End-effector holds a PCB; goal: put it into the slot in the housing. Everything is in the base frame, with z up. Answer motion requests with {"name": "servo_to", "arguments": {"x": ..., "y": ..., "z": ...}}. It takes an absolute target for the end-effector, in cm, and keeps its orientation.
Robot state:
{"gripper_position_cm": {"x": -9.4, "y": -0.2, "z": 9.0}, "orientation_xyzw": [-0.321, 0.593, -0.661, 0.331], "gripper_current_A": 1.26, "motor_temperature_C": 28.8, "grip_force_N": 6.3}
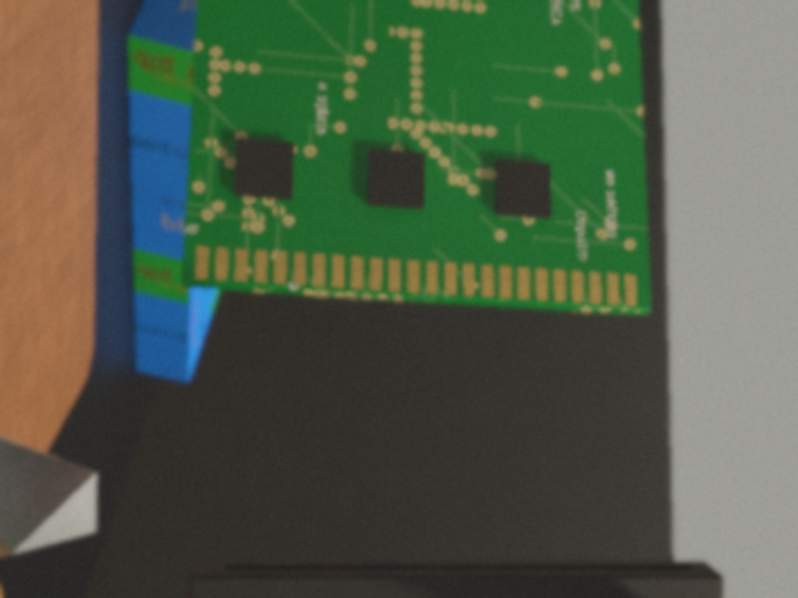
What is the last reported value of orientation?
[-0.321, 0.593, -0.661, 0.331]
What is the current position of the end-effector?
{"x": -9.4, "y": -0.2, "z": 9.0}
